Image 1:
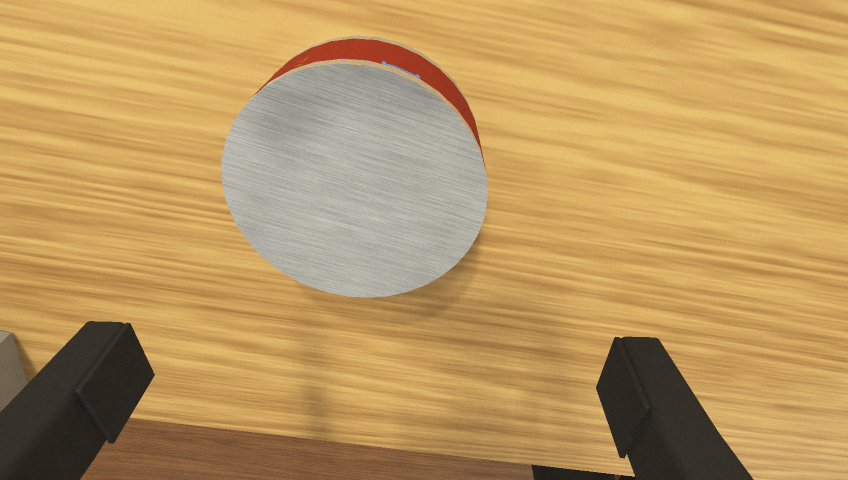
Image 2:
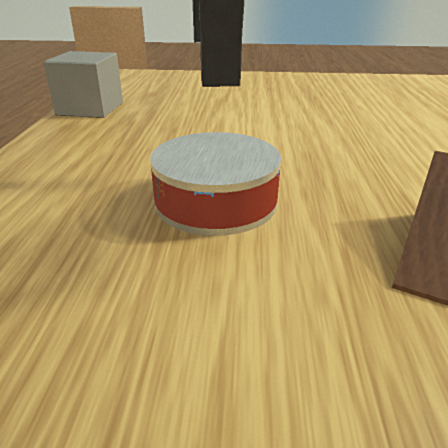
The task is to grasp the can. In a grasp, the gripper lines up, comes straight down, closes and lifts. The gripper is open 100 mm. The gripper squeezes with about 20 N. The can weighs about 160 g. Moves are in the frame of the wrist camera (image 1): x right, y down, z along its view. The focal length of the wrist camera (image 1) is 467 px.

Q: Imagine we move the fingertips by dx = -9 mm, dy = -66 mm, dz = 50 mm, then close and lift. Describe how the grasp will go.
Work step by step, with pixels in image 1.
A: Open fingertips: [207, 109] and [516, 118]
Their height above the table: 19 mm
Way in: clear.
The fingers overlap it by 16 mm from their tips.
Width at the pads: 78 mm
Once gripped, the pads press on it about 20° from head-on.
Weight: about 160 g
Center of mass: [362, 174], 23 mm horizontally from the middle of where it's gripped
The pads can hold that.
Answer: It's held firmly, and lifts cleanly.
